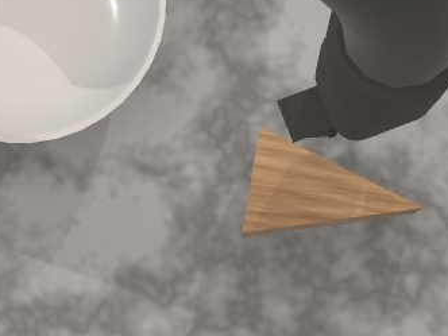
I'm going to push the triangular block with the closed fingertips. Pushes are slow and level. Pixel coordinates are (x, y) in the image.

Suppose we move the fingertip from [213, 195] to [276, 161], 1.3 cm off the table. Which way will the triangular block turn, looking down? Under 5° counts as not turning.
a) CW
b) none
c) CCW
a
